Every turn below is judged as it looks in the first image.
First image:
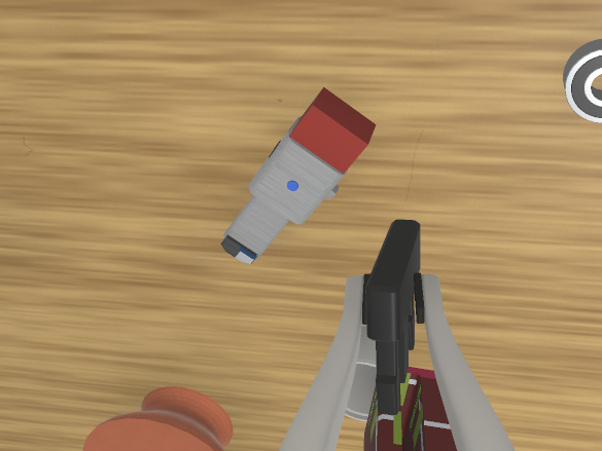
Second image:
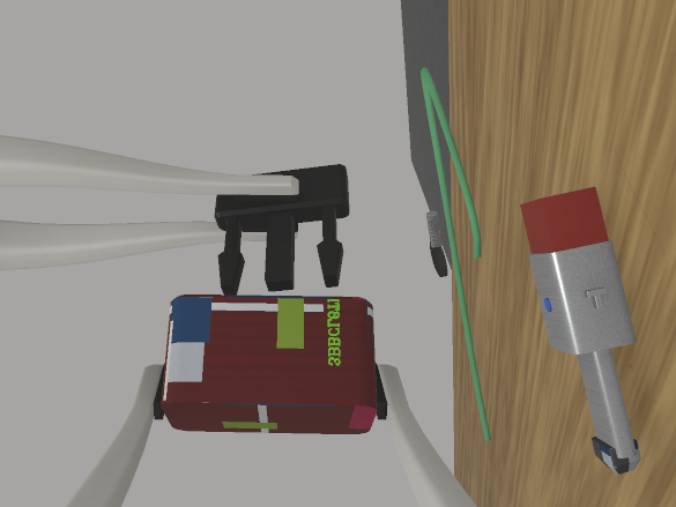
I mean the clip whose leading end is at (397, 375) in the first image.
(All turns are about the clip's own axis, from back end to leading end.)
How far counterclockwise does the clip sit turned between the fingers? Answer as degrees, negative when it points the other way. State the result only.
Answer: -11
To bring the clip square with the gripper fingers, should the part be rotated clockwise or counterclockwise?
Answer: counterclockwise
